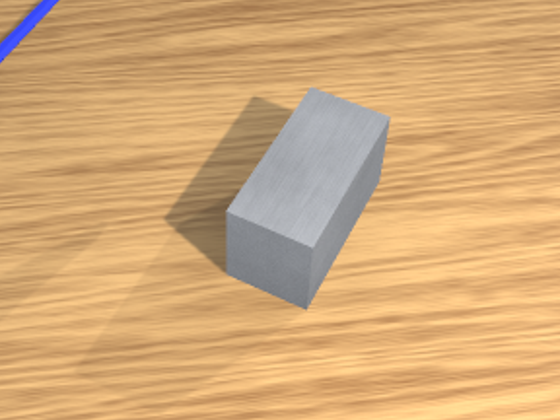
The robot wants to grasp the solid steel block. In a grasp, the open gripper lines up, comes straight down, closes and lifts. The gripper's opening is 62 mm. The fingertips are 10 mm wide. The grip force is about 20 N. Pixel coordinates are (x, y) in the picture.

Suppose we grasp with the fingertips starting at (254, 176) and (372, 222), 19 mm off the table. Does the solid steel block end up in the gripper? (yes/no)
yes
